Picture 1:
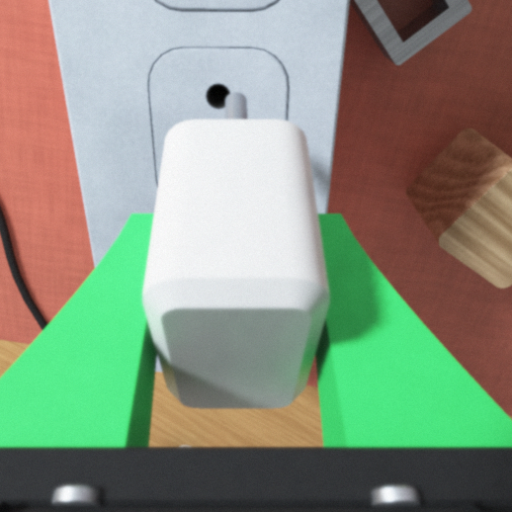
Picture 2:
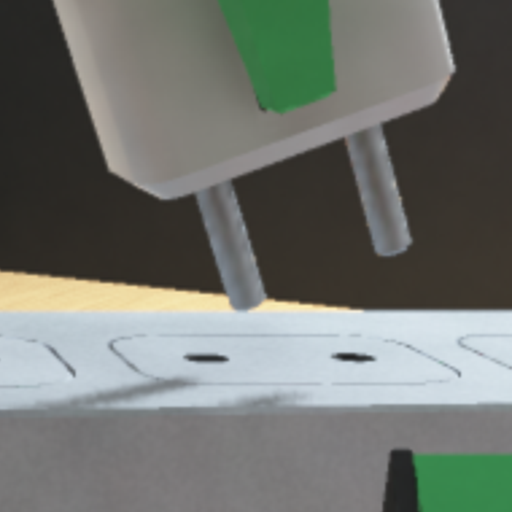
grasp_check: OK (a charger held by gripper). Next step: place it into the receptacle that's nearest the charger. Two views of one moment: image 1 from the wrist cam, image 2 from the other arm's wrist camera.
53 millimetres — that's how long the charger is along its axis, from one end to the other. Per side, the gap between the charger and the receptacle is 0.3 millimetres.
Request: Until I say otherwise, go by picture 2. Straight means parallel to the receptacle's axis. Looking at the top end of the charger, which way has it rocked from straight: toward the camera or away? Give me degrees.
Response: Toward the camera, 9°
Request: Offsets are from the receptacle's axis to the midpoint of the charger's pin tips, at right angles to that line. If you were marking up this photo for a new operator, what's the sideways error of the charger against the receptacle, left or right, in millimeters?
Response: Right, 4.5 mm
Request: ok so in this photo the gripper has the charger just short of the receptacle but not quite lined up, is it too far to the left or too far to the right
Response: too far to the right
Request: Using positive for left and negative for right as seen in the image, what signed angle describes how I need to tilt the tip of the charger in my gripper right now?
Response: 19°
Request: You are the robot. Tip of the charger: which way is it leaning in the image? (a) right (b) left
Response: a
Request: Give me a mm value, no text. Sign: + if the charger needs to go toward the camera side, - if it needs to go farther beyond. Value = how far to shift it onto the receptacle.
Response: -3.2
